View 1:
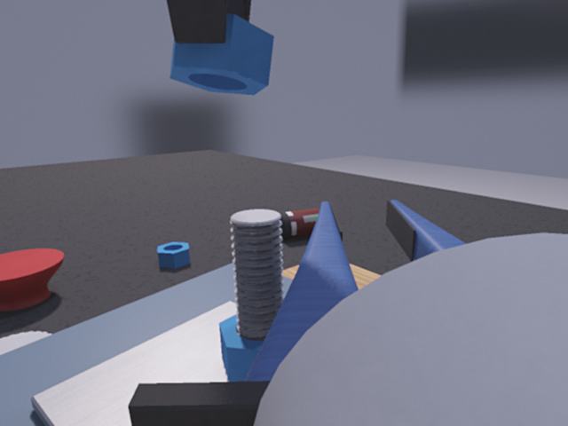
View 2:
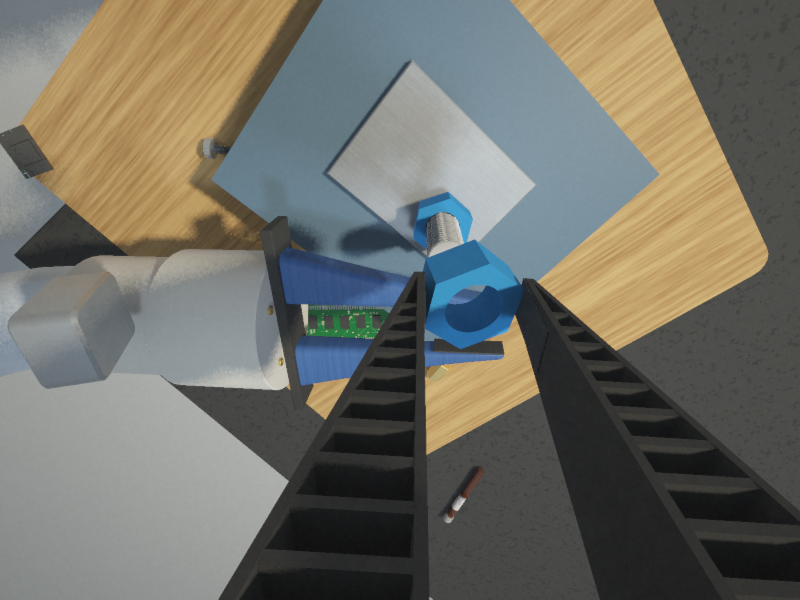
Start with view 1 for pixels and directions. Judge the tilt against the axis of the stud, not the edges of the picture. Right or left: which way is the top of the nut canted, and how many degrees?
Right, 10 degrees

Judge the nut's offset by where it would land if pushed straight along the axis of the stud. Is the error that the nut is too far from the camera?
Yes

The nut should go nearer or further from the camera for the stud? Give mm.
Nearer, 3.7 mm.

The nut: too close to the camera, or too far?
Too far

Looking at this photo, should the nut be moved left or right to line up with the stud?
It should be moved right.

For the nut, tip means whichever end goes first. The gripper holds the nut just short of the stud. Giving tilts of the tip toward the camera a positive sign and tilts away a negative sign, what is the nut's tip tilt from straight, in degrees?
+10°

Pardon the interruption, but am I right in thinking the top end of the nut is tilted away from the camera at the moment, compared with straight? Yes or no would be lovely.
Yes
